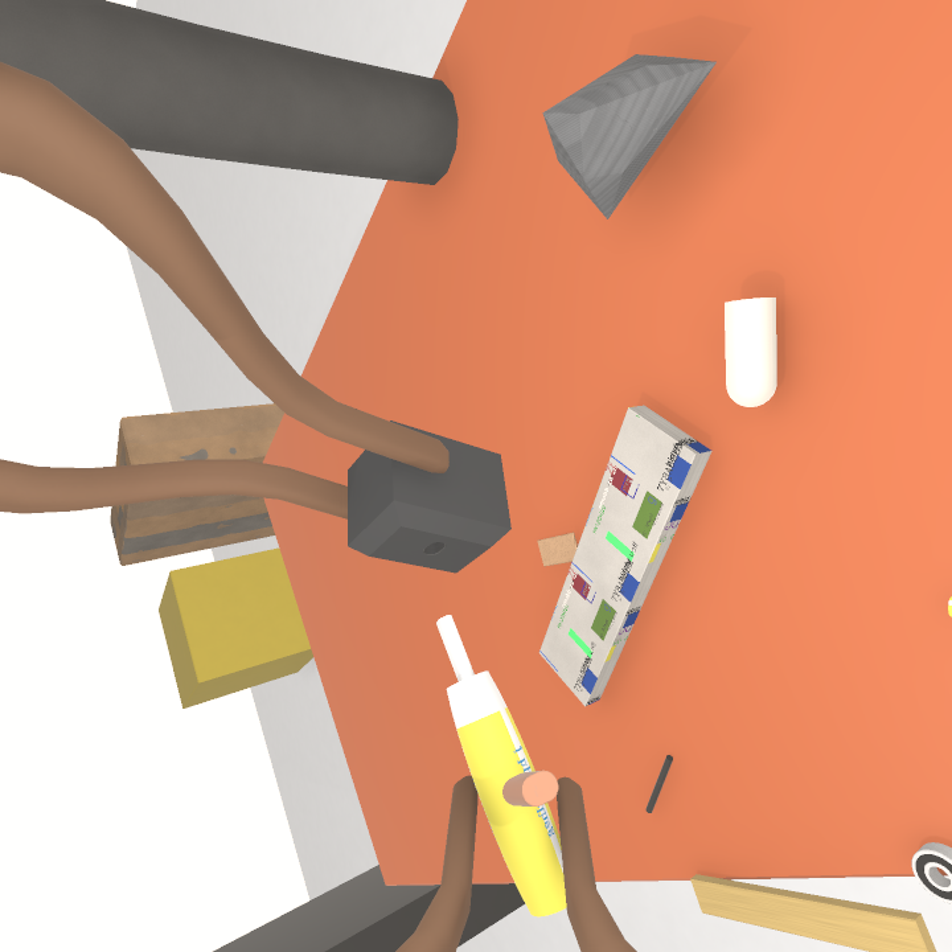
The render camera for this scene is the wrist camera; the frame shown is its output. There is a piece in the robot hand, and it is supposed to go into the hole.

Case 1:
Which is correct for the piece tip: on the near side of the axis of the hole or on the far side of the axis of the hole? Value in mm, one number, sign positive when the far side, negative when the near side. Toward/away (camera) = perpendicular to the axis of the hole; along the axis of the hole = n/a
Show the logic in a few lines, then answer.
Leading end at (443, 618), hole at (434, 548)
Gap along the axis ≈ 11.3 mm
Pushed straight in, it lands at (437, 545)
Its miss has a component of 3.1 px to the near side
Scale that way ≈ 3.14 px/mm
Offset = 3.1 / 3.14 = 1.0 mm
Final answer: -1.0
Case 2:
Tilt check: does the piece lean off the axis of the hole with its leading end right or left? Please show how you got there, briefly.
Leading end at (443, 618)
30 mm back along its center line: (531, 846)
If it were straight, that would be at (462, 869)
The difference has a component of 72.9 px right
At about 8.44 px/mm, that's 72.9 / 8.44 = 8.6 mm
Its rear end leans asin(8.6 / 30) = 17° that way, so its leading end points left
Final answer: Left
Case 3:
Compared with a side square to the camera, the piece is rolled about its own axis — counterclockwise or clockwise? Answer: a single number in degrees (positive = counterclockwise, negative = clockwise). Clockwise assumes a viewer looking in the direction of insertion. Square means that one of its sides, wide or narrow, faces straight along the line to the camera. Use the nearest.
-15
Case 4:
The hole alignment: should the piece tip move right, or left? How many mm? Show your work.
Leading end at (443, 618), hole at (434, 548)
Gap along the axis ≈ 11.3 mm
Pushed straight in, it lands at (437, 545)
Its miss has a component of 3.7 px right
Scale that way ≈ 6.85 px/mm
Offset = 3.7 / 6.85 = 0.5 mm
Final answer: Left, 0.5 mm
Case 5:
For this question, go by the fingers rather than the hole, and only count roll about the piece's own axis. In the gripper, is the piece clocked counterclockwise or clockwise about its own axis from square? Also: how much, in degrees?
Clockwise, 18°
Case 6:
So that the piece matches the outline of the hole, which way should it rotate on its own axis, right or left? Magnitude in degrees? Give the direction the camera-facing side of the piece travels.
Right, 23°
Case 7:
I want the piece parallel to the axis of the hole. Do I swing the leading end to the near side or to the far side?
Far side
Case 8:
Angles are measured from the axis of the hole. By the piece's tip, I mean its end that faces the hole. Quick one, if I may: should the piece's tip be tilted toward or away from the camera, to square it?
Away
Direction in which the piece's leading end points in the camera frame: [-0.38, -0.87, 0.31]
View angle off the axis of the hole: 63°
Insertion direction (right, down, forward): [-0.10, -0.84, 0.54]
